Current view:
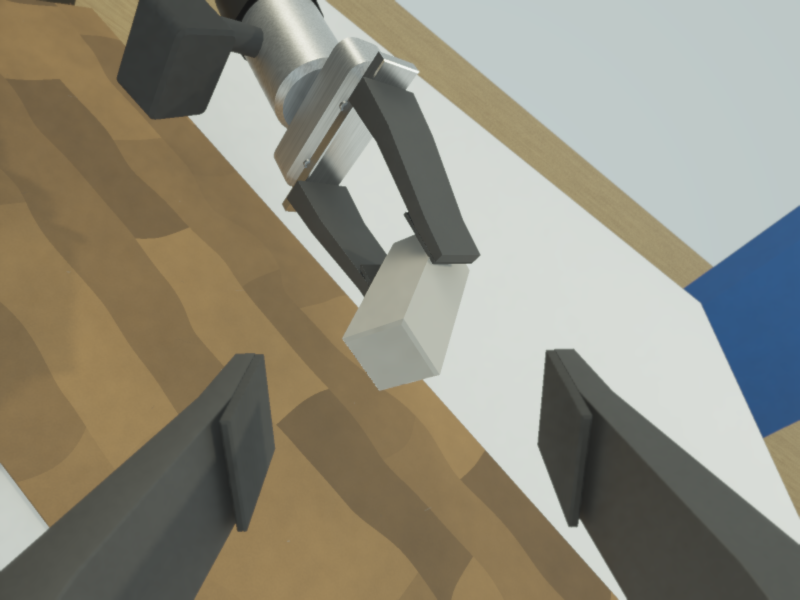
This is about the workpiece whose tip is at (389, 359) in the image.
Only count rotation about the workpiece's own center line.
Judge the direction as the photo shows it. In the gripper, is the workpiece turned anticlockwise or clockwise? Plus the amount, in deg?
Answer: Clockwise, 24 degrees
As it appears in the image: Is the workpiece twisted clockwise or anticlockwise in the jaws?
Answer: Clockwise
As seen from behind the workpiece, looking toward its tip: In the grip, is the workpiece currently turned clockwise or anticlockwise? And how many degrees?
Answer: Anticlockwise, 24 degrees
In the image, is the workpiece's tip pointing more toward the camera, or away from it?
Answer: Toward
